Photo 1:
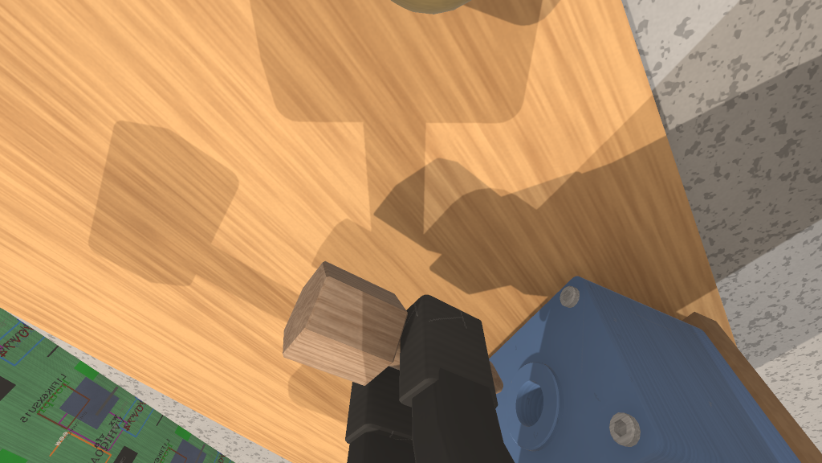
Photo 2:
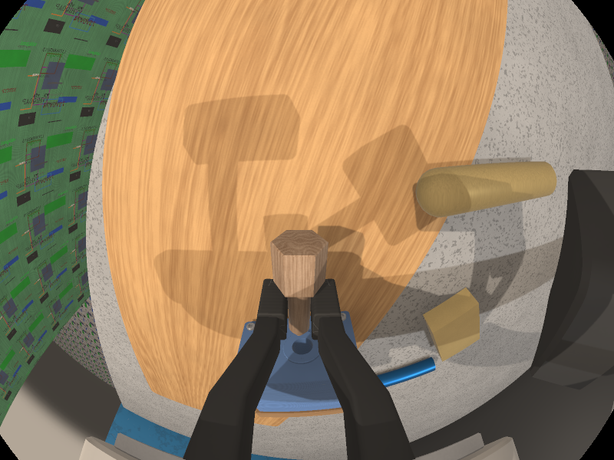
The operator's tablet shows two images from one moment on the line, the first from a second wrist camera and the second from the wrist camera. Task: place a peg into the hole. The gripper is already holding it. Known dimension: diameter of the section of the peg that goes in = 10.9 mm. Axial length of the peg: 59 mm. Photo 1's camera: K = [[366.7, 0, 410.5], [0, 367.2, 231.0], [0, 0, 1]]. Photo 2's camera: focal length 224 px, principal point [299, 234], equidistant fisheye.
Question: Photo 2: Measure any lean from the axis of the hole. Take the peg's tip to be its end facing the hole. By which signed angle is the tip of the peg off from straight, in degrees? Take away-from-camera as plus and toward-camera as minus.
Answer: +6°
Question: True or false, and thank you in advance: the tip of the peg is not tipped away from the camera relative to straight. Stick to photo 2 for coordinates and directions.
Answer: False
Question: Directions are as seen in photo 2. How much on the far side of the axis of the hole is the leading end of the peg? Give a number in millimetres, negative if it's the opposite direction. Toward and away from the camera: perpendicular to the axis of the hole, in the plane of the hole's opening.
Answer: 2.3
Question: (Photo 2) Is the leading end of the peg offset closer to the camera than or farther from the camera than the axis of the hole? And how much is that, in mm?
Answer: 2.3 mm farther
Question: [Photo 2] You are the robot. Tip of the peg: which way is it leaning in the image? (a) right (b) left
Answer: b
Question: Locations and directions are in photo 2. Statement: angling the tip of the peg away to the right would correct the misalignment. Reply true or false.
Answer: true
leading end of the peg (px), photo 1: [498, 386]
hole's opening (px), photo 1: [529, 402]
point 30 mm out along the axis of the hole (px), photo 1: [434, 372]
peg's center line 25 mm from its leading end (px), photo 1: [427, 356]
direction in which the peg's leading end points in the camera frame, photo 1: [0.81, 0.45, 0.36]
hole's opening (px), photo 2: [302, 346]
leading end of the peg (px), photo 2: [299, 333]
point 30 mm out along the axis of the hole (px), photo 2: [292, 311]
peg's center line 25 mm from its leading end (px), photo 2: [299, 303]
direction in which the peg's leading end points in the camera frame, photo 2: [0.00, 0.87, 0.49]
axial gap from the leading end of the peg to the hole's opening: 9.5 mm
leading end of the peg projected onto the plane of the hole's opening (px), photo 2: [302, 343]
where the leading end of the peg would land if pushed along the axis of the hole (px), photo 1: [526, 395]
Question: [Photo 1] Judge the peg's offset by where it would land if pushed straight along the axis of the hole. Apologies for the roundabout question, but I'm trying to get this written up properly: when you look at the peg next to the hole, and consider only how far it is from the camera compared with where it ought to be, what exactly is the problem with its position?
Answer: It's too far from the camera
